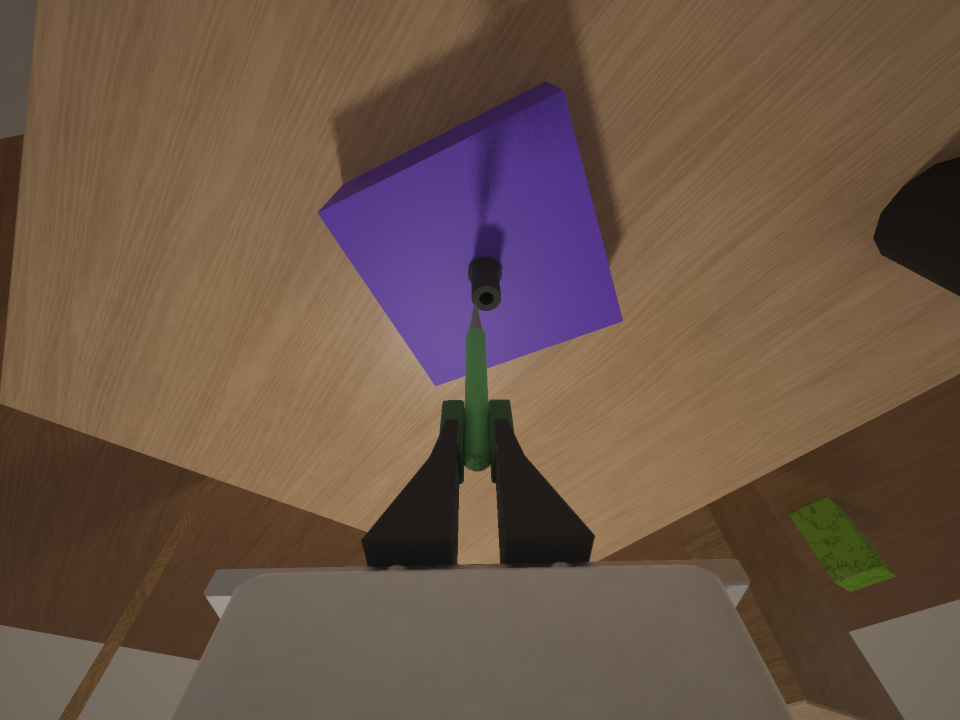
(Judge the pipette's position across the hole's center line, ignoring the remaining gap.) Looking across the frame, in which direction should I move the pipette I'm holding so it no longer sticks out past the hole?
To the right.

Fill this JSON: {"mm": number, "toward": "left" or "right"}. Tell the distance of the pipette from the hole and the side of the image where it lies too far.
{"mm": 6, "toward": "left"}

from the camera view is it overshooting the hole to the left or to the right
to the left
